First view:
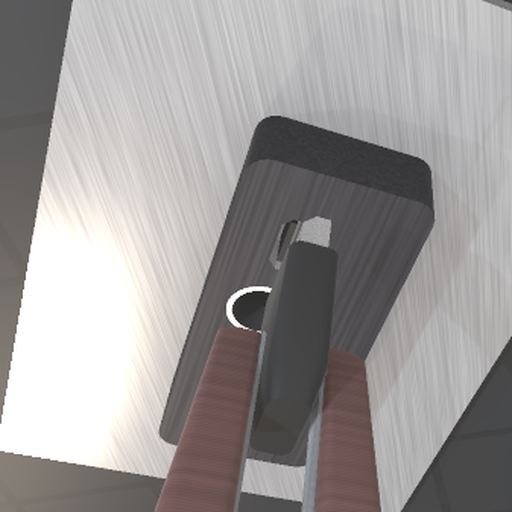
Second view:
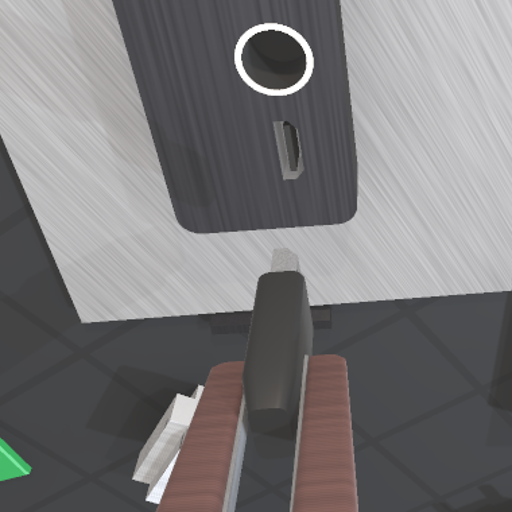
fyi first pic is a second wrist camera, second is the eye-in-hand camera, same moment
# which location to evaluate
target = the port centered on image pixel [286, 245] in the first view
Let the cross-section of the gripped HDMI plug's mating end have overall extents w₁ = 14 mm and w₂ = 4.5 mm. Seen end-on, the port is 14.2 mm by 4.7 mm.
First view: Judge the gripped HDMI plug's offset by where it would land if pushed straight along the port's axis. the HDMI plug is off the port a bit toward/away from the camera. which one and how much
toward, 17.4 mm
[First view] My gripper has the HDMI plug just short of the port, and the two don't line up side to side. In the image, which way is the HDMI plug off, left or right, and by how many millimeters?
Right, 4.0 mm
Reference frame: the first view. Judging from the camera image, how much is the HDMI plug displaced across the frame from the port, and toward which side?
4.0 mm toward the right
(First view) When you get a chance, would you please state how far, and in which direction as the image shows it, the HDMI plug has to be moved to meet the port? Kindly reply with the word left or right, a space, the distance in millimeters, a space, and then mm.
left 4.0 mm
